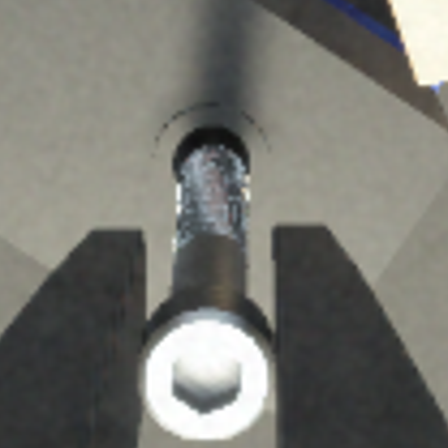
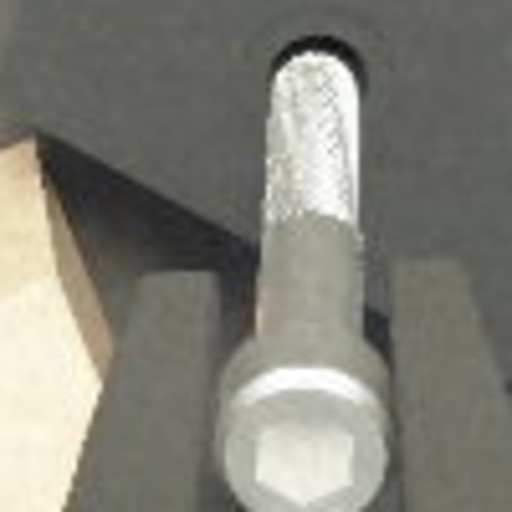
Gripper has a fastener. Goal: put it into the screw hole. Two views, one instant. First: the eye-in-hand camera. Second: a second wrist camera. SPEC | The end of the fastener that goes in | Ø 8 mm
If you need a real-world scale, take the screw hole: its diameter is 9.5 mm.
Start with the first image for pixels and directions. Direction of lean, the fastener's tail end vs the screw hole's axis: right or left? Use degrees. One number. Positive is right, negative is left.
1
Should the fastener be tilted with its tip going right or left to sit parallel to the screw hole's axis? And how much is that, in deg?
1° right
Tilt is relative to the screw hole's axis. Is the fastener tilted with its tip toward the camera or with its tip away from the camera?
It's tilted 4° with its tip toward the camera.
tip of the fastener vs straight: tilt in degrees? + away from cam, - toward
-4°
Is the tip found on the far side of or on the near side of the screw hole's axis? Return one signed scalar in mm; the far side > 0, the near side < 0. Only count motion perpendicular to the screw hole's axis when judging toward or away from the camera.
0.7
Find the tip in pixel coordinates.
x=213, y=176
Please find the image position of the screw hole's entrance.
x=211, y=163
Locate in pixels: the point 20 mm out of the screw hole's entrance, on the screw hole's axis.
x=207, y=215
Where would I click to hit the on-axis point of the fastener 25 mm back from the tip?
x=210, y=261
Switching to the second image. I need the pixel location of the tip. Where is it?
x=314, y=91
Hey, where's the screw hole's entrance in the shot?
x=318, y=80
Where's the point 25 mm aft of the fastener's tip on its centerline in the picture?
x=310, y=242
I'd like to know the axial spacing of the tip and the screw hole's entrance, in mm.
2.9
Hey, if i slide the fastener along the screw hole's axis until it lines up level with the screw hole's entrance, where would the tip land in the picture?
x=314, y=74
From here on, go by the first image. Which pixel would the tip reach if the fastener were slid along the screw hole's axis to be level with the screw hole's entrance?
x=214, y=169
